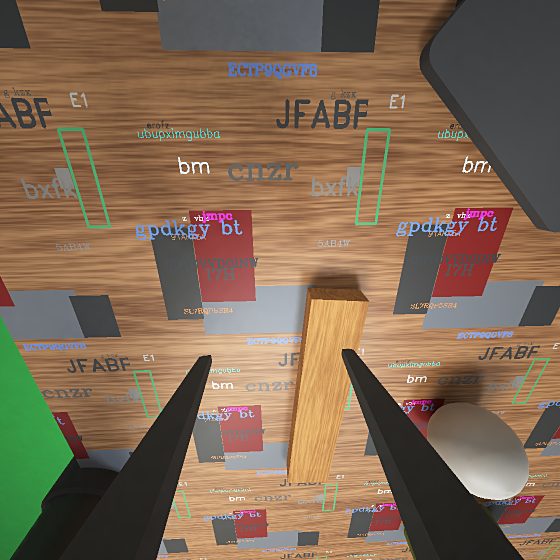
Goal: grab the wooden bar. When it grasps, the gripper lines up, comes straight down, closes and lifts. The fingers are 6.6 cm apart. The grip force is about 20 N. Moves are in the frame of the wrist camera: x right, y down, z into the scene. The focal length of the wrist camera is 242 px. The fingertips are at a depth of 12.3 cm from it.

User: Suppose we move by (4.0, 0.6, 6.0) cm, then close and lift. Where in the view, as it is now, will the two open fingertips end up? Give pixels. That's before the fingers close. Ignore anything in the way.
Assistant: (286, 339) and (373, 335)

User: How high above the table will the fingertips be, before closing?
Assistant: 1.0 cm

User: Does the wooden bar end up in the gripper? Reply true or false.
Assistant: true
